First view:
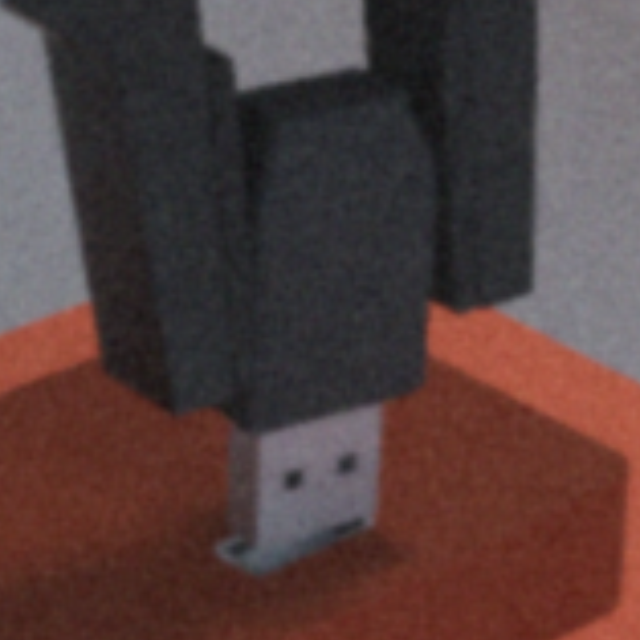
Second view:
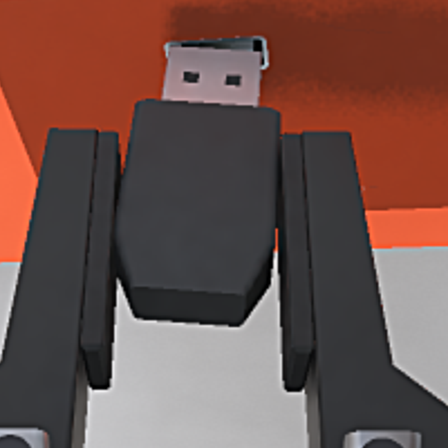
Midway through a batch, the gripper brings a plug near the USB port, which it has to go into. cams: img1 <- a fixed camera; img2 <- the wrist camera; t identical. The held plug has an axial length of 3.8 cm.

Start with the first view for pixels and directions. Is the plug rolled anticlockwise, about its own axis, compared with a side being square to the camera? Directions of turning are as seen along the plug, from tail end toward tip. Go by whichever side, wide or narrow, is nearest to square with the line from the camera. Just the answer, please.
yes
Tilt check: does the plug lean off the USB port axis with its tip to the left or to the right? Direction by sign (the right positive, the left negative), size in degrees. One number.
-2
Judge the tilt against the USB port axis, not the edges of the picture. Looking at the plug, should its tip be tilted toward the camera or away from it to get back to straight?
away
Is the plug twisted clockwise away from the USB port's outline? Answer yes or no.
Yes
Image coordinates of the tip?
x=301, y=521
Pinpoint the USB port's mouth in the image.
x=295, y=535
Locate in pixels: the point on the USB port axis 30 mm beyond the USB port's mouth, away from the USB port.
x=297, y=207
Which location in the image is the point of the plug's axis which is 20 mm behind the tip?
x=310, y=301
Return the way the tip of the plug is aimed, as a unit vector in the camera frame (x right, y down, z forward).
[-0.10, 0.86, 0.49]
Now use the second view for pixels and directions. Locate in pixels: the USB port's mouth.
x=216, y=55
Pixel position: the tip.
x=215, y=60
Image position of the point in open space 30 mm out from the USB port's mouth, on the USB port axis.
x=207, y=238
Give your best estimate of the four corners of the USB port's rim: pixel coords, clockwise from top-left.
x=168, y=44, x=261, y=38, x=264, y=65, x=173, y=71
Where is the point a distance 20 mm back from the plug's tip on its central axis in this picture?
x=202, y=178
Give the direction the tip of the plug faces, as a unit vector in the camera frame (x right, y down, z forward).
[0.08, -0.79, 0.61]
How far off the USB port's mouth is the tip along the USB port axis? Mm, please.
2 mm
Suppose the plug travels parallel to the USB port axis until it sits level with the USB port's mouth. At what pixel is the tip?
x=215, y=51
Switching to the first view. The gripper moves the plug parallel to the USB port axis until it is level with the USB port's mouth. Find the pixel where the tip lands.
x=301, y=539
